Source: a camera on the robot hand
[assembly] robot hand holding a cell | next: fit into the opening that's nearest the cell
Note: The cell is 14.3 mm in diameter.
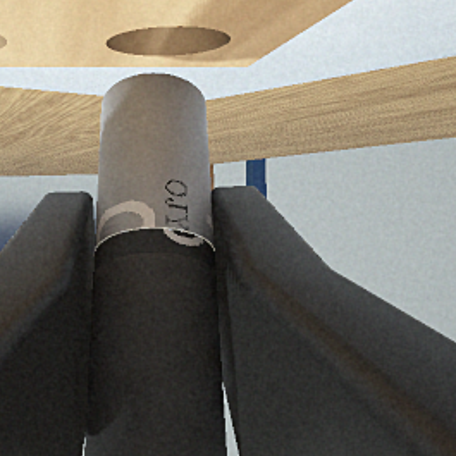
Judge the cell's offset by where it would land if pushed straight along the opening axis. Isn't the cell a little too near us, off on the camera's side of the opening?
No
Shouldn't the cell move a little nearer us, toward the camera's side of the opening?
Yes
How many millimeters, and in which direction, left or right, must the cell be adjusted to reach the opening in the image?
2.2 mm, right
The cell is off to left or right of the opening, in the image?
Left
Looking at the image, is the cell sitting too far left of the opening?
Yes
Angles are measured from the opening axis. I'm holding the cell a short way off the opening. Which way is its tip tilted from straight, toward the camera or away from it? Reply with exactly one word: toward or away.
away
